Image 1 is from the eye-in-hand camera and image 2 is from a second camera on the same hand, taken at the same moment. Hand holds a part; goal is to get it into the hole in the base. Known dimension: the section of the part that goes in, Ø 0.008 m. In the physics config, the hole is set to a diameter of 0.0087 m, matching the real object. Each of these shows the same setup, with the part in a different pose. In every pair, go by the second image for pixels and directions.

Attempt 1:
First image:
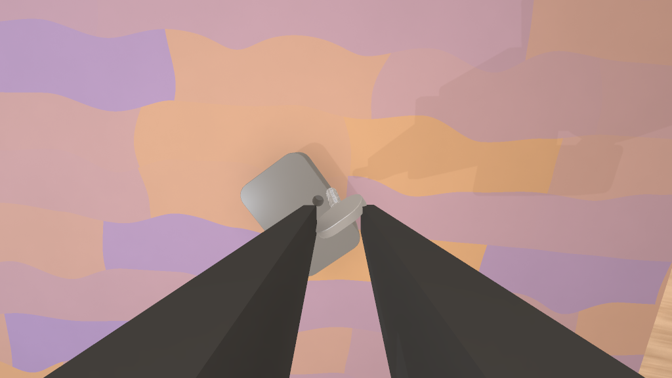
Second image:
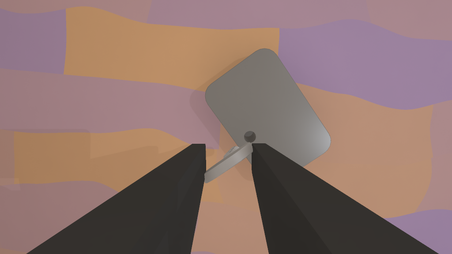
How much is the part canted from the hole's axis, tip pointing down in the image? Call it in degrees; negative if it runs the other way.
7
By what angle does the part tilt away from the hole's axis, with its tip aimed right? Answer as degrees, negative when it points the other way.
8
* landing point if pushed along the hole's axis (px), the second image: [235, 147]
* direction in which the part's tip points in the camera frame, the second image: [0.15, -0.04, 0.99]

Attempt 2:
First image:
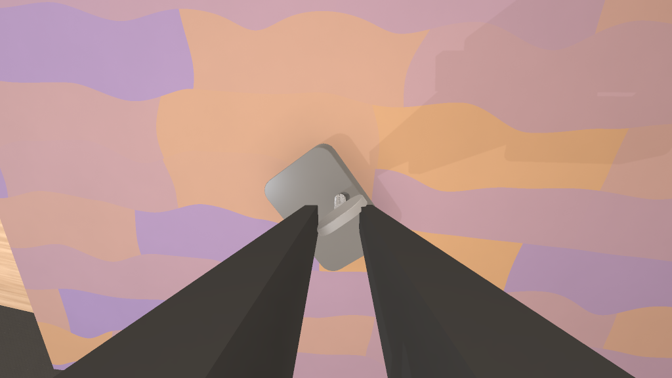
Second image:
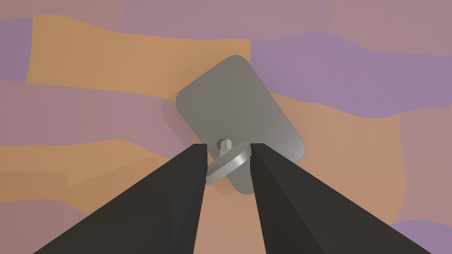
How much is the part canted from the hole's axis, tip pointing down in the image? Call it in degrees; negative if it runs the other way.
-7
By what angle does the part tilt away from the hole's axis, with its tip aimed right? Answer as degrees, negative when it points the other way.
4
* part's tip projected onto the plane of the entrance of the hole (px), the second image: [226, 144]
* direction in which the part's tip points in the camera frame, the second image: [0.01, -0.17, 0.99]

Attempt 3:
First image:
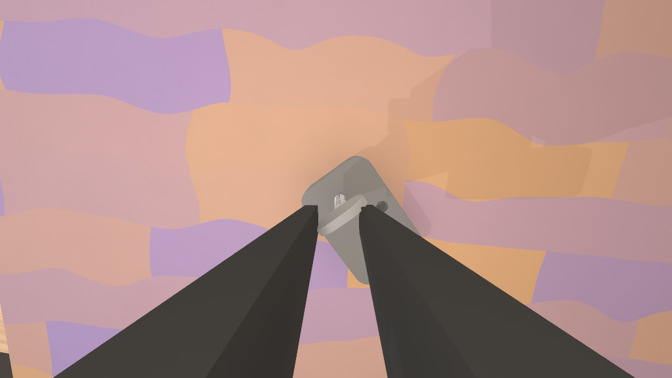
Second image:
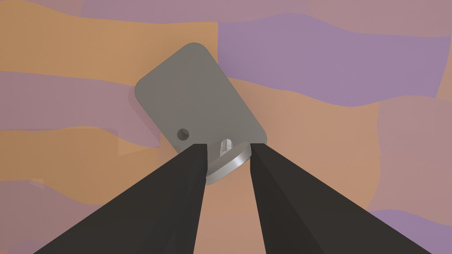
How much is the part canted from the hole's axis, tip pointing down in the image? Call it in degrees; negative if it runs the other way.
0
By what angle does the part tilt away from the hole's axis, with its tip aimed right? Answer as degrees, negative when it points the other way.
0
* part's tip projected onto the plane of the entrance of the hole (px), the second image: [226, 143]
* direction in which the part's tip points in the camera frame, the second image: [0.01, -0.17, 0.99]

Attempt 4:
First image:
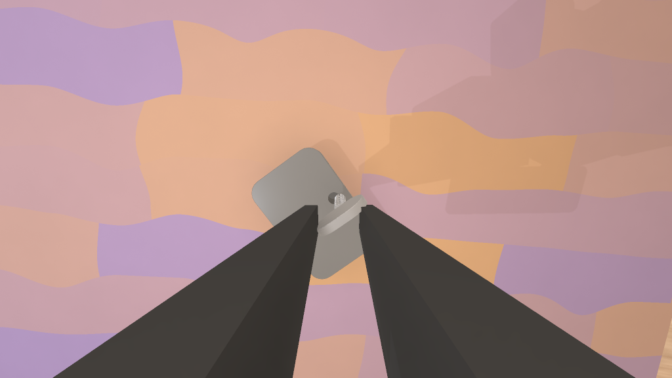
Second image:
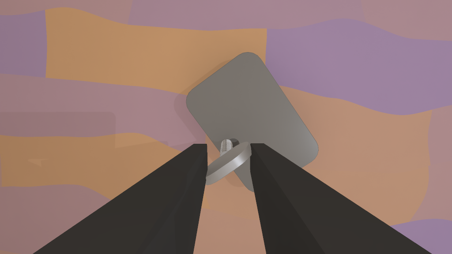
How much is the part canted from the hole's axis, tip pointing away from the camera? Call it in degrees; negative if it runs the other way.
2
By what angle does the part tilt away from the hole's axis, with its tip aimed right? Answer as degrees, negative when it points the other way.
-2
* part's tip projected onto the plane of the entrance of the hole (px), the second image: [226, 143]
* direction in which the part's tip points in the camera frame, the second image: [0.01, -0.17, 0.99]

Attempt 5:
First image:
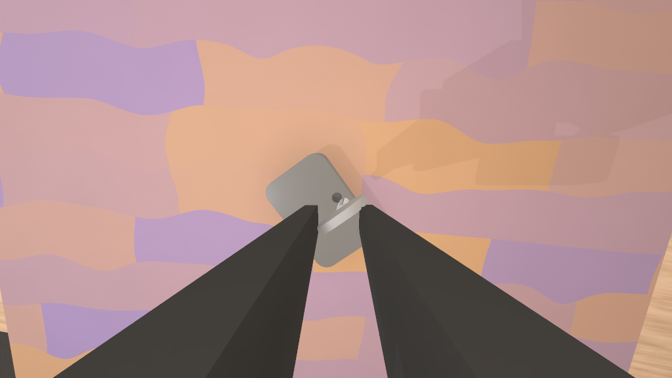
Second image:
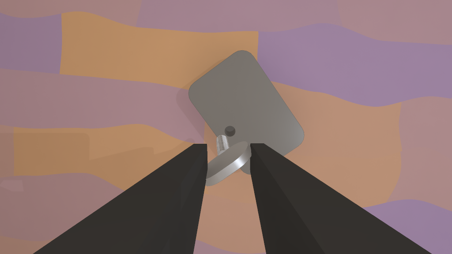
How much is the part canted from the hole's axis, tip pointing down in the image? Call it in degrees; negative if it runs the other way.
-5
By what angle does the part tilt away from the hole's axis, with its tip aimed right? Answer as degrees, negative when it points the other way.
-4
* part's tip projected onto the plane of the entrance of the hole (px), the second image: [222, 132]
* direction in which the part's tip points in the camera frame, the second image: [-0.06, -0.24, 0.97]

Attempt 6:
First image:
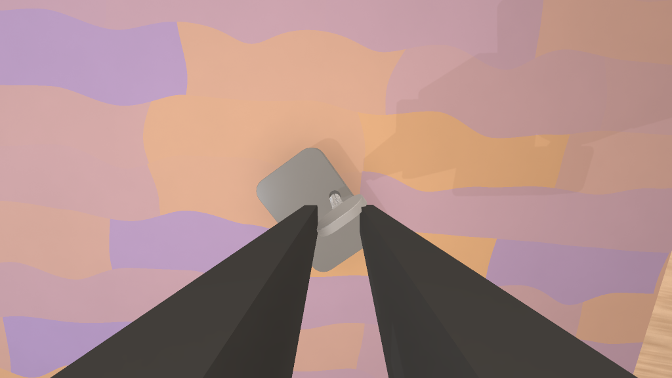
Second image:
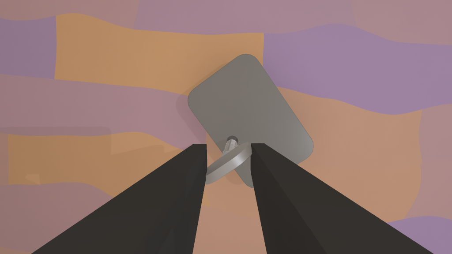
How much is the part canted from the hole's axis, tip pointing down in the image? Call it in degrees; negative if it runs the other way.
0
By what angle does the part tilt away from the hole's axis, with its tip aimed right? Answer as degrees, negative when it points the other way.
3
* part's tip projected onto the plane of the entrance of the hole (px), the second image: [232, 141]
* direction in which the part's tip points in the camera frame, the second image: [0.09, -0.16, 0.98]
